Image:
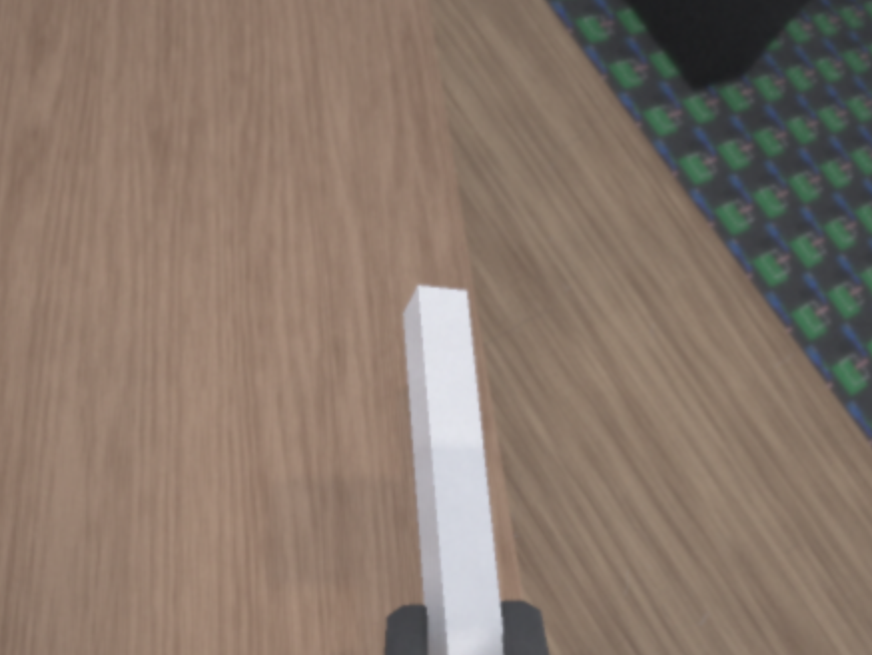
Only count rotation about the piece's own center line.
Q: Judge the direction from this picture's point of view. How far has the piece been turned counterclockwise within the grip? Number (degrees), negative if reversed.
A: -22
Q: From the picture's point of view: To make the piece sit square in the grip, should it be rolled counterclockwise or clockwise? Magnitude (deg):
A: counterclockwise, 22°
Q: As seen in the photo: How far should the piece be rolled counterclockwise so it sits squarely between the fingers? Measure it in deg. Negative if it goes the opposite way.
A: 22
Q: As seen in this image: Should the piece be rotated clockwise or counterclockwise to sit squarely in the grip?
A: counterclockwise
